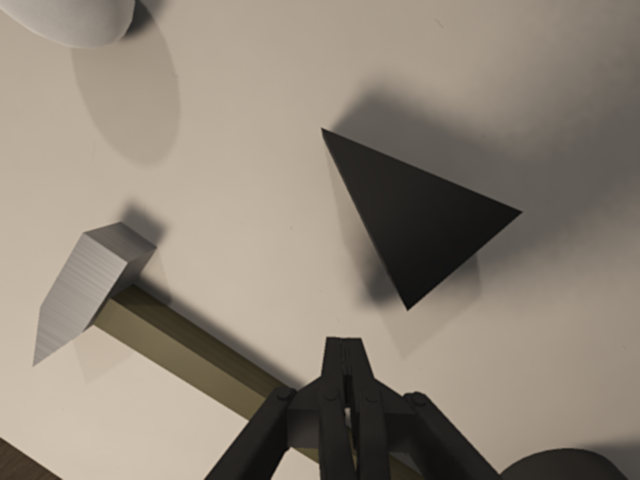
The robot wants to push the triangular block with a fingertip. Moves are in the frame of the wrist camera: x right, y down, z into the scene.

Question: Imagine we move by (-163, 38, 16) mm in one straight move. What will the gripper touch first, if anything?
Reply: Nothing
